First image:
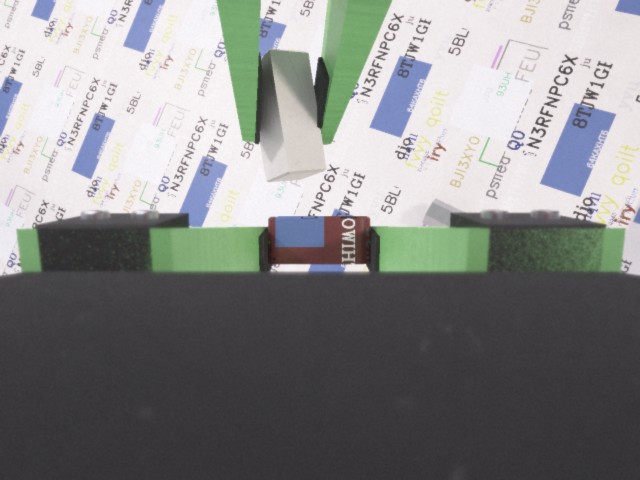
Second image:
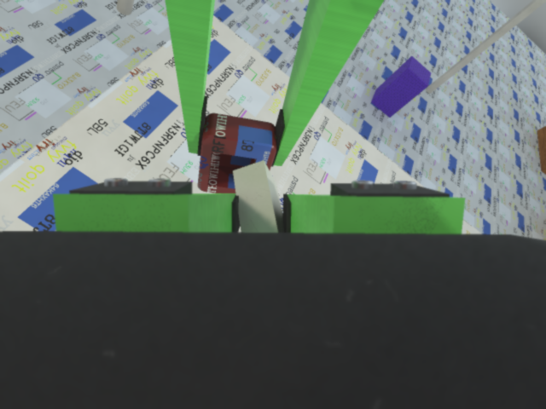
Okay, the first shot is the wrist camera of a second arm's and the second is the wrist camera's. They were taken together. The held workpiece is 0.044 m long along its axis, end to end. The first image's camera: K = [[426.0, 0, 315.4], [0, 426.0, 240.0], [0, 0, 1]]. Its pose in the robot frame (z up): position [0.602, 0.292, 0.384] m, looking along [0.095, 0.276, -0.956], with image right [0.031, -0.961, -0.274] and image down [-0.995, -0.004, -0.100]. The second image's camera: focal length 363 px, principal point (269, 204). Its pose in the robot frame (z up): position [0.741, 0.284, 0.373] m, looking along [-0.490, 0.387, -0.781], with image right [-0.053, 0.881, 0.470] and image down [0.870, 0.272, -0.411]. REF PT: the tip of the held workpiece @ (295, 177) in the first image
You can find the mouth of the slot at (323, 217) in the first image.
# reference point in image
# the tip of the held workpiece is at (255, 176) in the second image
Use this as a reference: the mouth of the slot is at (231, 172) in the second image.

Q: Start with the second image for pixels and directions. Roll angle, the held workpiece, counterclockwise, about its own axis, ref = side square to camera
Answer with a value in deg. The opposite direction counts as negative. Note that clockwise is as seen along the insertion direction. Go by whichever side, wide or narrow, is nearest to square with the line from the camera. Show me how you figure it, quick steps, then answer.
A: Across its leading end, its midline runs from (242, 180) to (268, 171)
Square to the camera, that would run from (241, 178) to (269, 173)
So it's rolled about 14° counterclockwise
Answer: 14
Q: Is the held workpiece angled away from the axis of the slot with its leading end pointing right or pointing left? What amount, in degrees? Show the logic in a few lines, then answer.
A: Leading end at (255, 176)
30 mm back along its center line: (264, 227)
If it were straight, that would be at (253, 227)
The difference has a component of 10.2 px right
At about 2.23 px/mm, that's 10.2 / 2.23 = 4.6 mm
Its rear end leans asin(4.6 / 30) = 9° that way, so its leading end points left
Answer: 9° left
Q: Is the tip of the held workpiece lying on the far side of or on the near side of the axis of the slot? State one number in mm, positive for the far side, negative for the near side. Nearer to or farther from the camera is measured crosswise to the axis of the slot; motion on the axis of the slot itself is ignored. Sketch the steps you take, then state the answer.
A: The second image: leading end at (255, 176), slot at (231, 172)
The first image: leading end at (295, 177), slot at (323, 217)
Let g be the gap along the axis, d the offset away from the second image's camera, and s the offset to the right in the second image
s ≈ 12.6 mm
In the second image it looks 0.7 mm out along the axis: 0.75 g + 0.66 d - 0.03 s = 0.7
In the first image it looks 15.2 mm out along the axis: 1.0 g - 0.02 d = 15.2
Solving: g = 14.9 mm, d = -15.3 mm
Answer: -15.3
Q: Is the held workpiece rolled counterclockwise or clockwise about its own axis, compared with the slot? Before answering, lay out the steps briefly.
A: Across its leading end, its midline runs from (242, 180) to (268, 171)
Matched to the slot, that would run from (241, 175) to (268, 176)
So it's rolled about 31° counterclockwise
Answer: counterclockwise
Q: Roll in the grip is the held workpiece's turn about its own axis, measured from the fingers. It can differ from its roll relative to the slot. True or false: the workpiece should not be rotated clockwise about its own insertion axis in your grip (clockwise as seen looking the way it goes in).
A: False
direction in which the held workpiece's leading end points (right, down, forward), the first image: [0.16, 0.99, 0.03]
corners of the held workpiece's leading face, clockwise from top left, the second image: (235, 170), (262, 160), (273, 181), (248, 190)
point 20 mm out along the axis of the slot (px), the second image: (228, 201)
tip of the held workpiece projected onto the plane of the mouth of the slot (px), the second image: (255, 154)
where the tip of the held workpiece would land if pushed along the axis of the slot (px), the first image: (295, 216)
